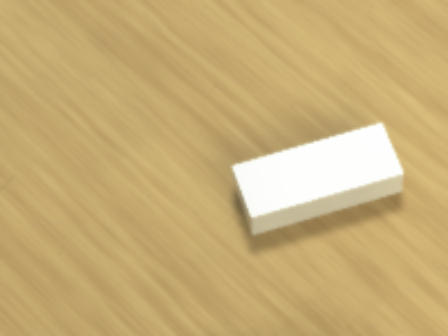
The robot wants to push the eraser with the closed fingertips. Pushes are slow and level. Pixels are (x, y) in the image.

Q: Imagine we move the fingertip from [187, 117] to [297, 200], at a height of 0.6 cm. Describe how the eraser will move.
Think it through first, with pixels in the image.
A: In the image, it goes mostly right.
The center of mass is at [317, 178].
The push's line passes below the center of mass.
Pushing right, below the center of mass, turns it counterclockwise.
Answer: It slides, and turns counterclockwise by about 30° (seen from above).
